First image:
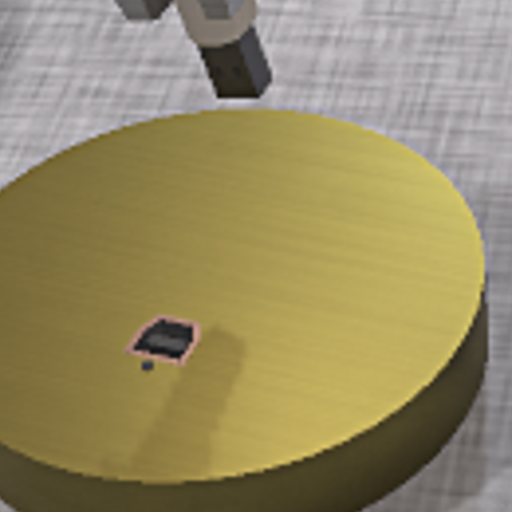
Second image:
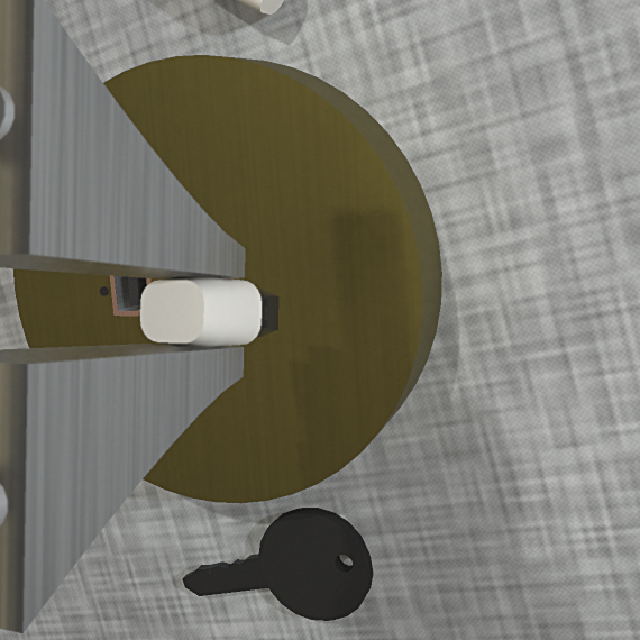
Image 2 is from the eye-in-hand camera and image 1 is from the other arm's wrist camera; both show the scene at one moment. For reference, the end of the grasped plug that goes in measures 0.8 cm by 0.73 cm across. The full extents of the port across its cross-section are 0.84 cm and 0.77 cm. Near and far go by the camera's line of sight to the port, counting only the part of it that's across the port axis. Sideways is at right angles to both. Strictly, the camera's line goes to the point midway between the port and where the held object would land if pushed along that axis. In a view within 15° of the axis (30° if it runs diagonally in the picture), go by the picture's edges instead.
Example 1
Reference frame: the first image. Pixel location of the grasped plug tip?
x=248, y=87

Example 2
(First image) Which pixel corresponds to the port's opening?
x=166, y=338

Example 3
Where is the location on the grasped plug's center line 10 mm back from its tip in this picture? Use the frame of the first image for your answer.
x=229, y=36

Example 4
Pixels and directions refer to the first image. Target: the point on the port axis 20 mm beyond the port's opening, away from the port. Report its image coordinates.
x=147, y=243

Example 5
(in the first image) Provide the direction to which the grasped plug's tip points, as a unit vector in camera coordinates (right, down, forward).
[0.24, 0.77, 0.59]

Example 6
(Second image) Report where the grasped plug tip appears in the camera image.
x=259, y=312

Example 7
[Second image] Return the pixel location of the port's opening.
x=131, y=291

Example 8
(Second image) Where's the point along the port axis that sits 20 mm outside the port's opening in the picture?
x=77, y=310

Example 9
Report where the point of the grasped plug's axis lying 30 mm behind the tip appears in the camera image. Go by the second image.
x=173, y=311

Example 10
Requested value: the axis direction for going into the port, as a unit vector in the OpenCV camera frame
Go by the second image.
[0.43, -0.20, 0.88]

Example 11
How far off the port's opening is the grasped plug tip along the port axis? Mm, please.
22.1 mm

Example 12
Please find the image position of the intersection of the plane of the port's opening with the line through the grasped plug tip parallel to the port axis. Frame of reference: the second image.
x=304, y=288

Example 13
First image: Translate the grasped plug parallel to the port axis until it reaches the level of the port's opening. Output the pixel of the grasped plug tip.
x=264, y=191

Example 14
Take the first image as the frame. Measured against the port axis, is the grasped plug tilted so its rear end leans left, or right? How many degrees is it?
left, 10.5°

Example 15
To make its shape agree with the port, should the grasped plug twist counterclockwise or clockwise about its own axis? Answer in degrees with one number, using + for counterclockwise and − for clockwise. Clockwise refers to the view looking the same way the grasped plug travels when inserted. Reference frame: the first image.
0.4

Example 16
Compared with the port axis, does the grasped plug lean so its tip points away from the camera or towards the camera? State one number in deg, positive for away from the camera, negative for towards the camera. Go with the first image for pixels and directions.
-6.5

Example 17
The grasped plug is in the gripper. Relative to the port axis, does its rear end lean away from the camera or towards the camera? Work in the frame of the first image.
away

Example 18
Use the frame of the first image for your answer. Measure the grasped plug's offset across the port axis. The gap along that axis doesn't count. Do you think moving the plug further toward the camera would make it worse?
No

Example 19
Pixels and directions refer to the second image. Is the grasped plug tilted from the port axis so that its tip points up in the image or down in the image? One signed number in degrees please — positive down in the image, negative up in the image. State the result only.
11.6

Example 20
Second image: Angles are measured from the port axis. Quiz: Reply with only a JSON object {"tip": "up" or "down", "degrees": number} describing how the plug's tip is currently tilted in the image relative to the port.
{"tip": "down", "degrees": 11.6}
